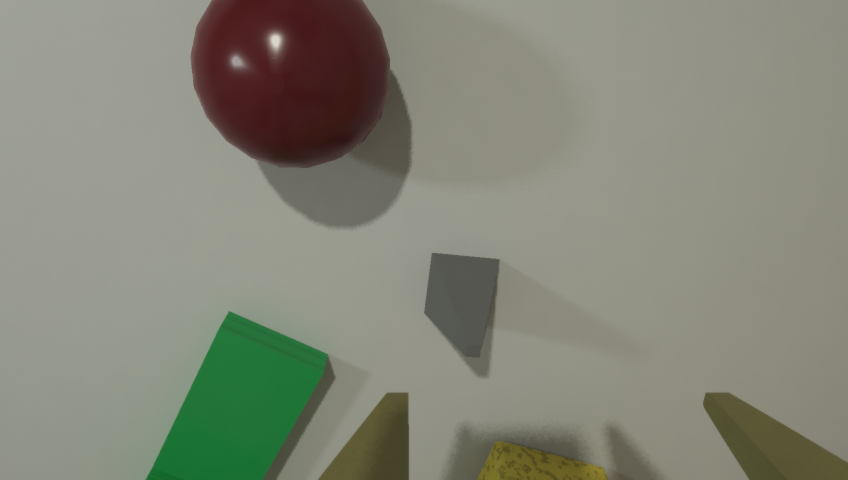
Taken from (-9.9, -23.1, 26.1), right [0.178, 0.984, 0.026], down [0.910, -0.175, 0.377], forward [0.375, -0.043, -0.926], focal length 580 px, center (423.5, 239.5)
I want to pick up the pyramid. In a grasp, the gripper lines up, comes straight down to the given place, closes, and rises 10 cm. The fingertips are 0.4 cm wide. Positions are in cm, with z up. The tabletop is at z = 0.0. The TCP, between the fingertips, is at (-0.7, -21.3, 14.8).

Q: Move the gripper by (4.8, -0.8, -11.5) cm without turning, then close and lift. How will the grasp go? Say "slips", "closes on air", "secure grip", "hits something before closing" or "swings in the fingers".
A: secure grip

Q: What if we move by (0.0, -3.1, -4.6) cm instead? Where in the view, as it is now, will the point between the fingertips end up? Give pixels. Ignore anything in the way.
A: (423, 322)

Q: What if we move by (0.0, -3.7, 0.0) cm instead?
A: (405, 423)

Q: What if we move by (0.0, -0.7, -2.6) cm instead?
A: (509, 343)
